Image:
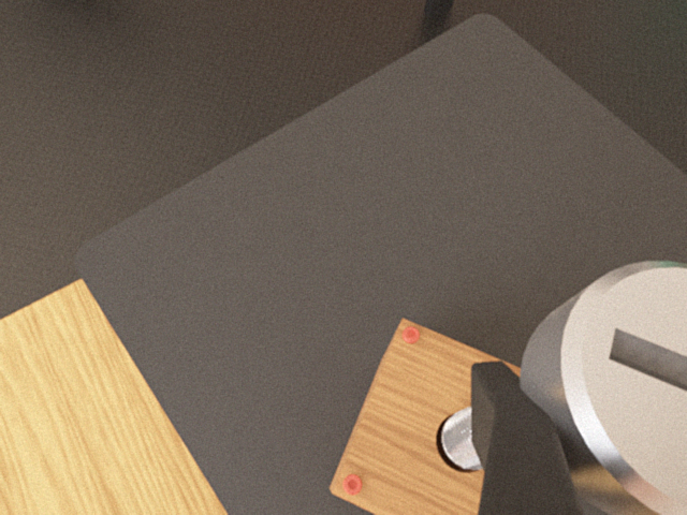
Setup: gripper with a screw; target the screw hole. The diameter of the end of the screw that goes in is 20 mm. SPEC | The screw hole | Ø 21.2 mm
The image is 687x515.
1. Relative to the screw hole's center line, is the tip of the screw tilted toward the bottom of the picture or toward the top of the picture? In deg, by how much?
0°
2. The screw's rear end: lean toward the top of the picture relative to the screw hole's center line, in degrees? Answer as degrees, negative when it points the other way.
0
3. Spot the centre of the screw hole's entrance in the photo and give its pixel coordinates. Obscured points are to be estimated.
(463, 442)
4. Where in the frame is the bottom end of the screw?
(468, 439)
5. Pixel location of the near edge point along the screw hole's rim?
(436, 448)
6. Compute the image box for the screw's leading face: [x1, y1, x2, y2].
[443, 413, 493, 466]
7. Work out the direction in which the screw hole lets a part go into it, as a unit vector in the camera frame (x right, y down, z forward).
[-0.04, 0.40, 0.91]
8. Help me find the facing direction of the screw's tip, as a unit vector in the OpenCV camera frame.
[-0.04, 0.40, 0.91]
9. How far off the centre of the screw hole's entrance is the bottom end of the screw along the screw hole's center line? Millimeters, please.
6 mm
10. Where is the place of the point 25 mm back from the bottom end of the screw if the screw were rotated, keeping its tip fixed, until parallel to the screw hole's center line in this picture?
(489, 434)
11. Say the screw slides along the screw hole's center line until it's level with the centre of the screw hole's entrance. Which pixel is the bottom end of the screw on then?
(463, 440)
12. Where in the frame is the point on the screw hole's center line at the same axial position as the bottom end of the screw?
(468, 441)
